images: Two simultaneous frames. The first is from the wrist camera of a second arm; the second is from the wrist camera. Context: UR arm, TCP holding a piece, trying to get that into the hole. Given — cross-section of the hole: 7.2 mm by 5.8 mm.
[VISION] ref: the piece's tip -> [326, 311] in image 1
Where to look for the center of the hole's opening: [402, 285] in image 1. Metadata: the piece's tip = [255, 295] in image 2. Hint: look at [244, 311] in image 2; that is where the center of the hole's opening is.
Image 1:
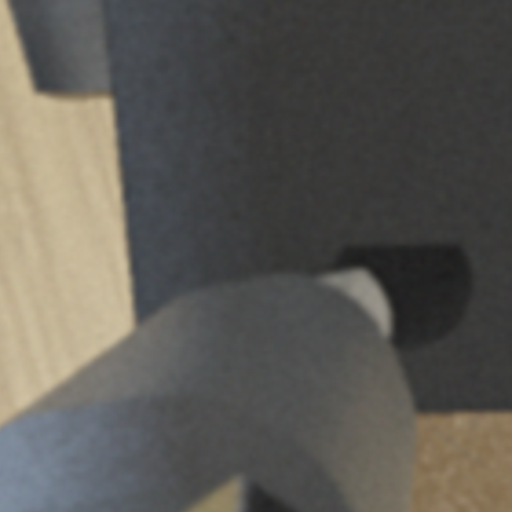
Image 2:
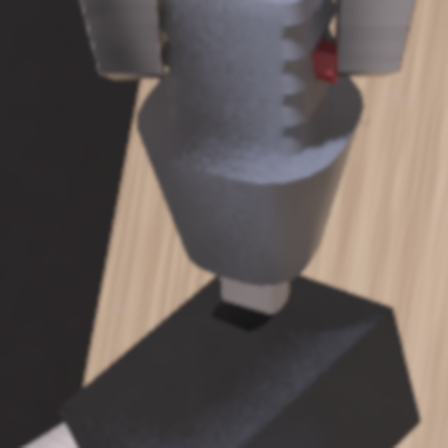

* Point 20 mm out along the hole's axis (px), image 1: [405, 498]
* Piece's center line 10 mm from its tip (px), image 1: [263, 424]
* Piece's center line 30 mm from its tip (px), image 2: [248, 29]
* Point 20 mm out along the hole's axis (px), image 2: [186, 144]
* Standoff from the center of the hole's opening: 3.9 mm
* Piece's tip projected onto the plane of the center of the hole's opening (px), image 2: [265, 325]
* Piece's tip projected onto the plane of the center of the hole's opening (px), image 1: [328, 275]
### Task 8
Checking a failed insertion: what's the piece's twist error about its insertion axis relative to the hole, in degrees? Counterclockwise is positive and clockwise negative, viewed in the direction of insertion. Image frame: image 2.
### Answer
19°
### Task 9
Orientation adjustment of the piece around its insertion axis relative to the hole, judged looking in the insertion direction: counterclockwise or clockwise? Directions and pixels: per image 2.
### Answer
clockwise
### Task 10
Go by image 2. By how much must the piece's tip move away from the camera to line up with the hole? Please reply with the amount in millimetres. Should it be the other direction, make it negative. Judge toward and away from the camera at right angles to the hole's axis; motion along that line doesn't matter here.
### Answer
3.4
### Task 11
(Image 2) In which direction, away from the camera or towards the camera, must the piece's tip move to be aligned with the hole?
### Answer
Away
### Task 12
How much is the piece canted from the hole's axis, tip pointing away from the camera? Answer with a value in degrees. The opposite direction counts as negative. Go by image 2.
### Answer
11
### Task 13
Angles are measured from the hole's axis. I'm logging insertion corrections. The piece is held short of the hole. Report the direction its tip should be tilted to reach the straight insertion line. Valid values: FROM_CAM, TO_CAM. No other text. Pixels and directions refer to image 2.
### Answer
TO_CAM
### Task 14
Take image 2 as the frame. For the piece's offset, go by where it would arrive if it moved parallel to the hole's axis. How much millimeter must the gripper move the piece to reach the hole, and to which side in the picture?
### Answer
1.6 mm to the left
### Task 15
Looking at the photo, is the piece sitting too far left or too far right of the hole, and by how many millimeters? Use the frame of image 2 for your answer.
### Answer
Too far right, 1.6 mm
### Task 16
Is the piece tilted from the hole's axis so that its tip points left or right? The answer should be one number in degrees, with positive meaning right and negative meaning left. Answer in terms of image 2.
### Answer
-12
